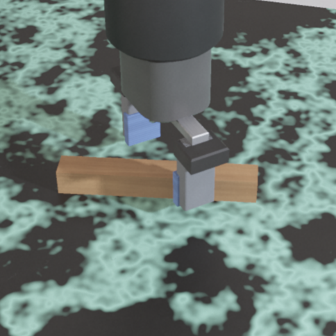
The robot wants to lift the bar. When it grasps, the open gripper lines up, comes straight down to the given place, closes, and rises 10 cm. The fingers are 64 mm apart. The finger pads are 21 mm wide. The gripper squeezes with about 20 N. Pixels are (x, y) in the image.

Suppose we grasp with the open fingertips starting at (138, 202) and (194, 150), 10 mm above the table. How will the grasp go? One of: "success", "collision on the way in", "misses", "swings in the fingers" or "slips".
success
